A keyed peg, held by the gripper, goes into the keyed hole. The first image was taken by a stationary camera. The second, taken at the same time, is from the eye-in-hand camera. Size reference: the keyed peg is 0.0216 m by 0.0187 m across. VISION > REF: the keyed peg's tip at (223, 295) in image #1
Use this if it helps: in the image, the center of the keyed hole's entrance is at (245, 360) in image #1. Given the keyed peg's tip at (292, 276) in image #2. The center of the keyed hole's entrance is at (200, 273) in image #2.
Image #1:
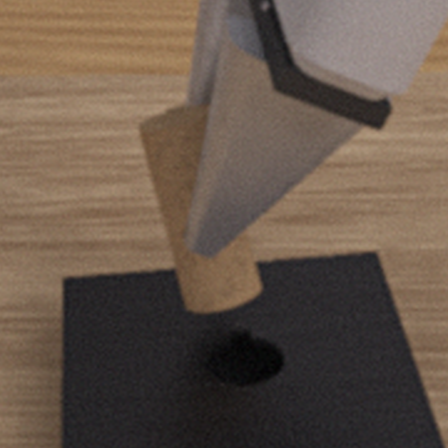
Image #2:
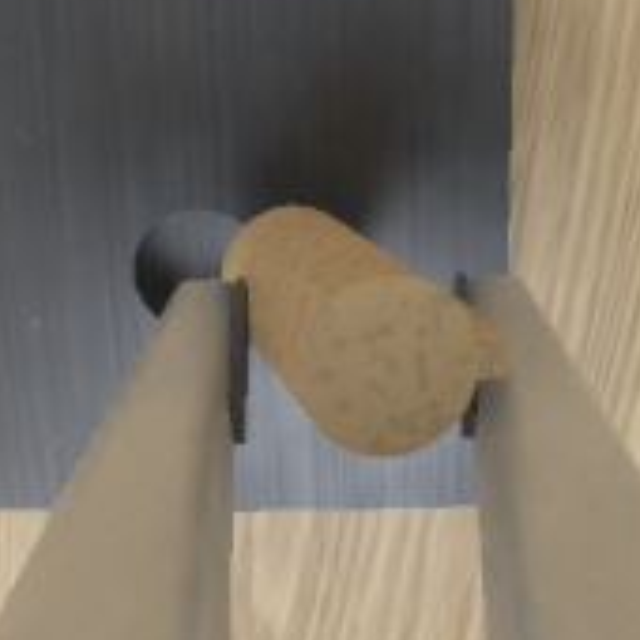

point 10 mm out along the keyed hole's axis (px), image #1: (243, 325)
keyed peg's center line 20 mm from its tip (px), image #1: (203, 218)
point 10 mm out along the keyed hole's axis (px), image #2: (192, 302)
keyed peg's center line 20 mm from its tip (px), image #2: (328, 310)
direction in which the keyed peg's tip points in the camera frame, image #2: [-0.27, -0.16, 0.95]
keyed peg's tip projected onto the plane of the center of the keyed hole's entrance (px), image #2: (294, 248)
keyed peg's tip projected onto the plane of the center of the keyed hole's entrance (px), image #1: (225, 329)
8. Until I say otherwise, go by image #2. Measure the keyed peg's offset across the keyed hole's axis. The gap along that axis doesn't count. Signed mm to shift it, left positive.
12.3 mm
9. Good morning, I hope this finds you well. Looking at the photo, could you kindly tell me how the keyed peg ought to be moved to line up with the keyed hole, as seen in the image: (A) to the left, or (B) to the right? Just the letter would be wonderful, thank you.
A
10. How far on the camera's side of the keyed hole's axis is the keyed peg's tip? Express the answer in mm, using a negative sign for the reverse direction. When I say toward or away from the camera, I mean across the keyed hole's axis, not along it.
+6.1
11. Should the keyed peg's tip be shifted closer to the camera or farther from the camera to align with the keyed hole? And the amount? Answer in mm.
6.1 mm farther
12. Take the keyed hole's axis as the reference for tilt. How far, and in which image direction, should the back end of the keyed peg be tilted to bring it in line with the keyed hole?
12° to the left
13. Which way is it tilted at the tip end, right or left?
left
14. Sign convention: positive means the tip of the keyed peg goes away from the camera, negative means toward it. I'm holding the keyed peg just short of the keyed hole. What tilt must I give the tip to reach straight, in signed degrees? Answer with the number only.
-14
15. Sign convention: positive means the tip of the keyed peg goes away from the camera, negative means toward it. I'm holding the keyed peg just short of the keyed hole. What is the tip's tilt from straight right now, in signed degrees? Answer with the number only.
14
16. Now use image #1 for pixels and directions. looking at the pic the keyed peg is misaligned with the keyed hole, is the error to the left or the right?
to the left
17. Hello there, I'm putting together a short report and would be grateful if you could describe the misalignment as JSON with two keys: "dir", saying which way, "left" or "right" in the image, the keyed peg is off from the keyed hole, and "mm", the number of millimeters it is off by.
{"dir": "left", "mm": 4.3}
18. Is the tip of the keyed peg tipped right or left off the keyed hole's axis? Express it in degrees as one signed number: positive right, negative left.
+11
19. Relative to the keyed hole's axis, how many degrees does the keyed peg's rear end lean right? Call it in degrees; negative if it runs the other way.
-11
